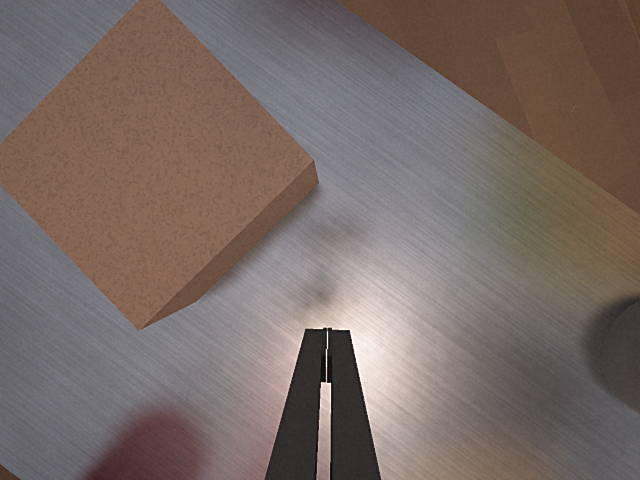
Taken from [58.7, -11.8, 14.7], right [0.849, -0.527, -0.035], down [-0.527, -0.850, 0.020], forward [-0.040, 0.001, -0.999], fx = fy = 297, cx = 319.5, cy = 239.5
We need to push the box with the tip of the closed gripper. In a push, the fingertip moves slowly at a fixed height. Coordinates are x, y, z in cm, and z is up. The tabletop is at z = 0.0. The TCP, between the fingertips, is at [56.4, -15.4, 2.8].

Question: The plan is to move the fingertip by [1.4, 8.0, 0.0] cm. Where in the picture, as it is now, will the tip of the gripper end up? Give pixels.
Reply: [251, 152]

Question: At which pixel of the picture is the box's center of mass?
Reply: [177, 175]

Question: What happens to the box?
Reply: It slides, and turns counterclockwise by about 25° (seen from above).
